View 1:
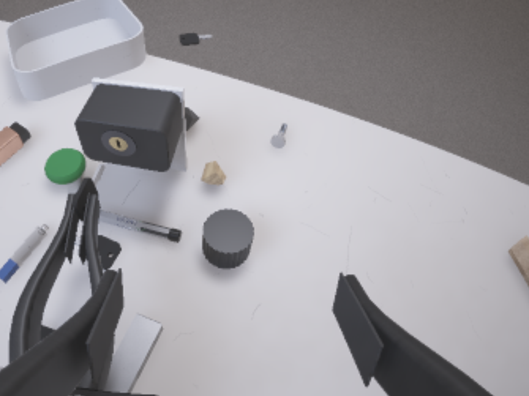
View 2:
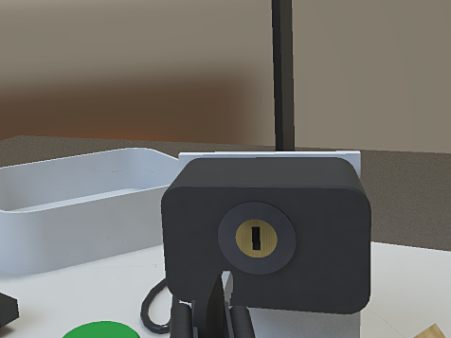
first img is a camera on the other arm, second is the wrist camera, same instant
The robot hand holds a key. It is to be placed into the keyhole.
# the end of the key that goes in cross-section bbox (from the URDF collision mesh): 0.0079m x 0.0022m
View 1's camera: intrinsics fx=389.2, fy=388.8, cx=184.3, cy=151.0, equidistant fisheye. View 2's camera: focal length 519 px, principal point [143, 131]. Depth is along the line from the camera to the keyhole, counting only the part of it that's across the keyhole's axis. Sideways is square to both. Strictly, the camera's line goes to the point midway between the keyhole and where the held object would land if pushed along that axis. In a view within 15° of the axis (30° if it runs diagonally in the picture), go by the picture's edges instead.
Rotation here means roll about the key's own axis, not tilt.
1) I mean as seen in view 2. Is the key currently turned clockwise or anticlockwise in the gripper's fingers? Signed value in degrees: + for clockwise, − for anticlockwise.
-9
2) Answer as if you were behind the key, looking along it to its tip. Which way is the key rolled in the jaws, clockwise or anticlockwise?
anticlockwise
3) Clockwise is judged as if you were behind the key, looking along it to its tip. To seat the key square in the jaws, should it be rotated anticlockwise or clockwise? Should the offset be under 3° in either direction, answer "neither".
clockwise
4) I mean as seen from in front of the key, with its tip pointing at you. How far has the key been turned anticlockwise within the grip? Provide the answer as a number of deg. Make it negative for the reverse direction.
-9
